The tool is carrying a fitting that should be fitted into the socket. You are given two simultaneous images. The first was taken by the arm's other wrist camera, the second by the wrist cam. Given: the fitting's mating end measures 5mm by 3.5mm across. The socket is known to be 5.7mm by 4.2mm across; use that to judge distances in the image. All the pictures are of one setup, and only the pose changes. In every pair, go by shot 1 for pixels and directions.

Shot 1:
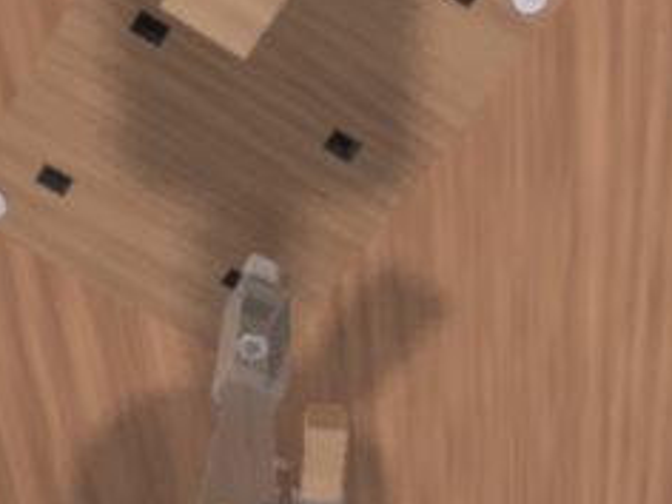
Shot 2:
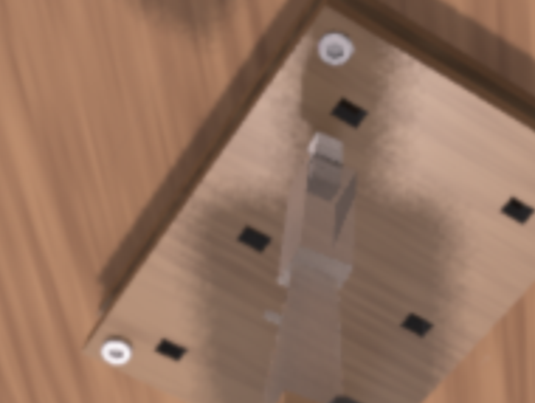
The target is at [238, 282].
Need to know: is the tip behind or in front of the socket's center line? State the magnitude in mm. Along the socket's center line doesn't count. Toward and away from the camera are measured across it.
in front, 5.4 mm
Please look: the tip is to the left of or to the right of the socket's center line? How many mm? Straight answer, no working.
right, 3.7 mm
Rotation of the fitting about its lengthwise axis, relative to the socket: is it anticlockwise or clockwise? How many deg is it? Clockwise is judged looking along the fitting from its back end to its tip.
anticlockwise, 6°
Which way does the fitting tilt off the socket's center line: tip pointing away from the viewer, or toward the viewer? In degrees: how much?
away, 1°
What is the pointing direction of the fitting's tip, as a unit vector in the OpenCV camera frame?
[0.01, -0.42, 0.91]

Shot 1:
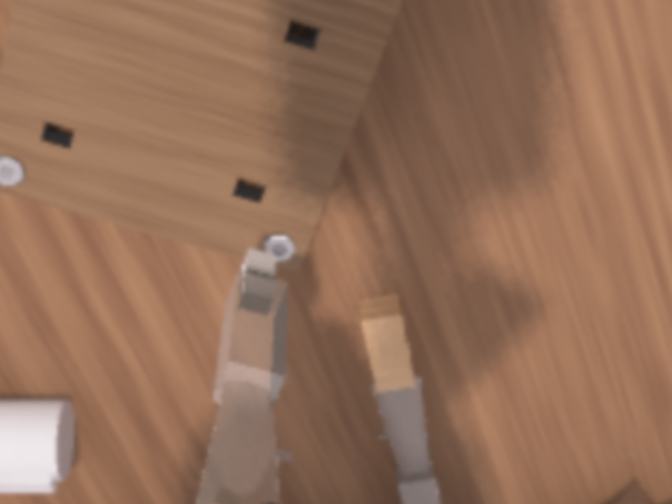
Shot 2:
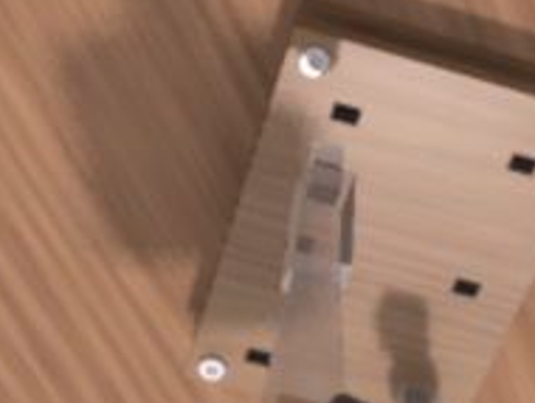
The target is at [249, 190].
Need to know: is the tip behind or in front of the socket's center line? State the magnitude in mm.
behind, 3.2 mm
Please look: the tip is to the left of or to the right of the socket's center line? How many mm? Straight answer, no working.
right, 3.0 mm
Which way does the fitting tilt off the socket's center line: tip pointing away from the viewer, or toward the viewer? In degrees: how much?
0°
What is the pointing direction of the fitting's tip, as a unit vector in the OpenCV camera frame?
[0.00, -0.44, 0.90]

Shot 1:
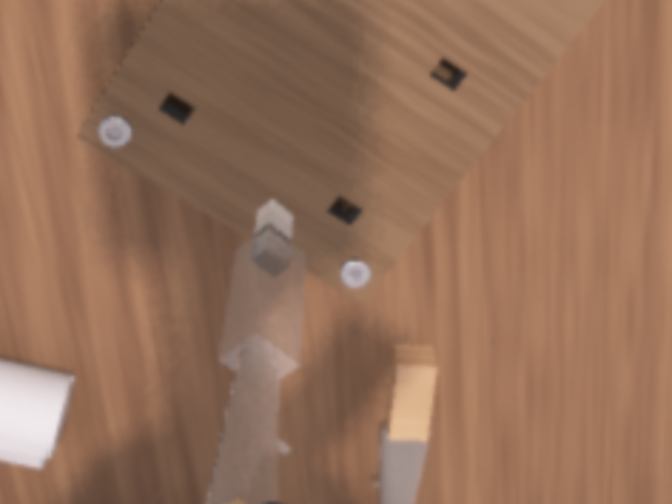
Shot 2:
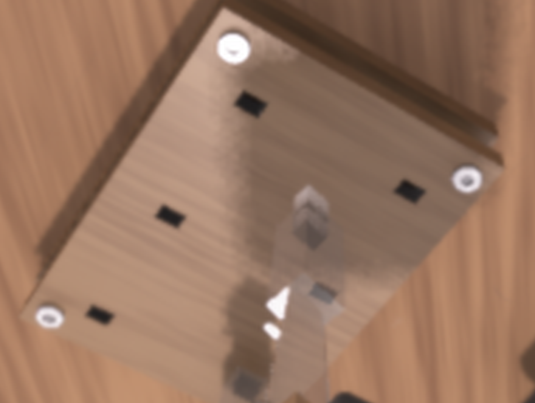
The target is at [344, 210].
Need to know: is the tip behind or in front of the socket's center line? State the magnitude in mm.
in front, 9.1 mm
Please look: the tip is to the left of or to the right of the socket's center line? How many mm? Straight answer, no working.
left, 12.6 mm
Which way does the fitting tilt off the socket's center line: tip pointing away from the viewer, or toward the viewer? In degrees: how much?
toward, 11°
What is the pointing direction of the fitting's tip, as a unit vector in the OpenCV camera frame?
[0.04, -0.56, 0.83]

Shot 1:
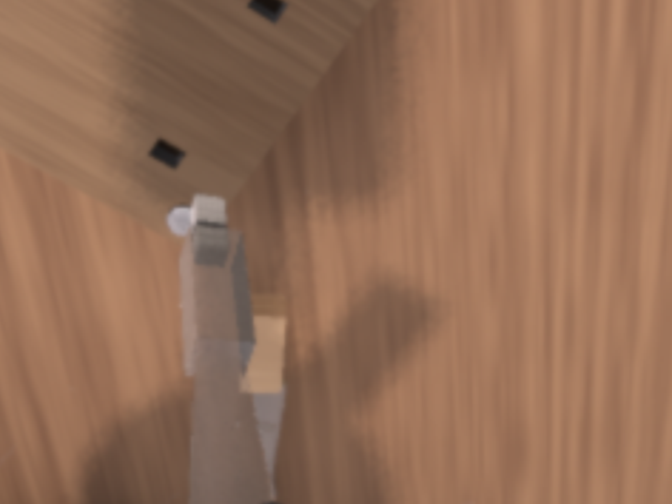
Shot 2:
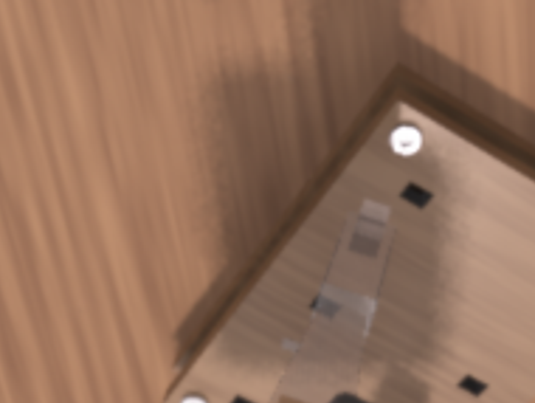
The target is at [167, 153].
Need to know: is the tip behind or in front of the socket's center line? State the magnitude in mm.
behind, 2.2 mm
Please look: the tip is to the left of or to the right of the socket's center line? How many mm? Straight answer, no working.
right, 8.4 mm
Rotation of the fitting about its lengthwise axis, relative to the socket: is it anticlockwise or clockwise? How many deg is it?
anticlockwise, 18°
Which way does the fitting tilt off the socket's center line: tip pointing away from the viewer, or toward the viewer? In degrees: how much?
toward, 8°
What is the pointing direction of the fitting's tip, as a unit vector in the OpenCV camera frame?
[-0.13, -0.58, 0.81]

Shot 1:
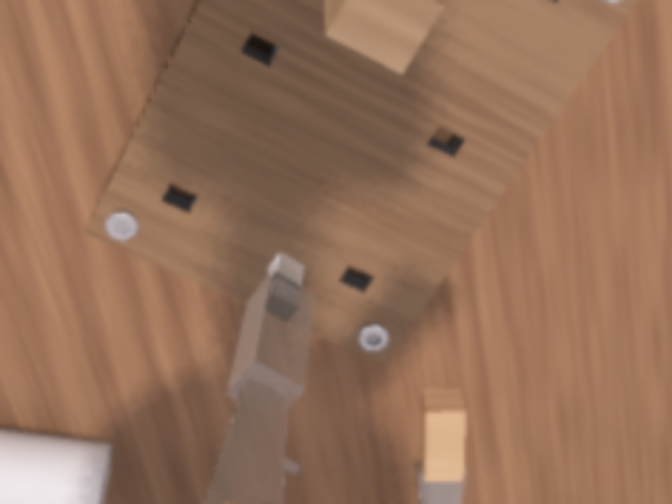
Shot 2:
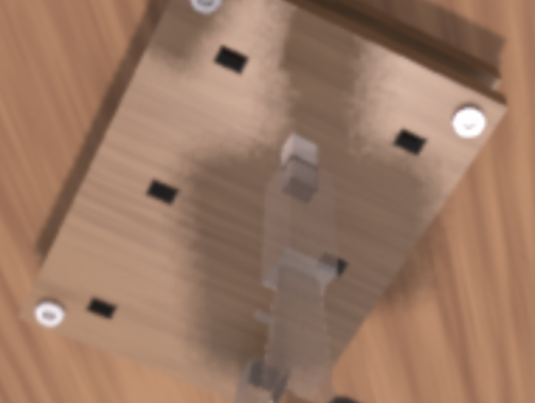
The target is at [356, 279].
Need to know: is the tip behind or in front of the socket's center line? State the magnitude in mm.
in front, 11.3 mm
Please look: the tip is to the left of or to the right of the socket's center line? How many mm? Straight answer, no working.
left, 12.8 mm
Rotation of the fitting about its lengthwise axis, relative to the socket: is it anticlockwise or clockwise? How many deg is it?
clockwise, 6°
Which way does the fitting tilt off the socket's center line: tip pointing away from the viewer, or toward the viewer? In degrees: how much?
away, 1°
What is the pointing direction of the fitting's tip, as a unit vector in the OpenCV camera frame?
[0.08, -0.42, 0.91]
